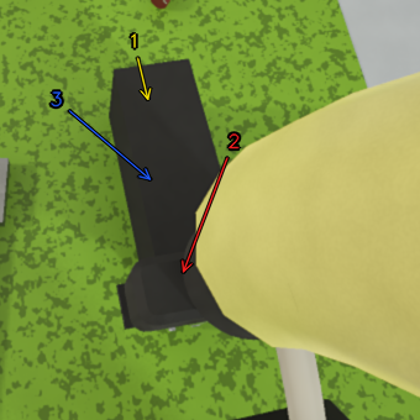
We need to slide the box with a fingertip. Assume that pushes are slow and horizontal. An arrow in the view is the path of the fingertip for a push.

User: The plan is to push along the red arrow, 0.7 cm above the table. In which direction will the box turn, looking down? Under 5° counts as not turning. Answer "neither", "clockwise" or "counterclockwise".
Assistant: clockwise

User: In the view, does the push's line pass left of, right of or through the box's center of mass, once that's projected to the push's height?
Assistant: Right of it

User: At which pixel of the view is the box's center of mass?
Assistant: (166, 174)

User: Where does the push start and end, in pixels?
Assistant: From (227, 157) to (183, 271)
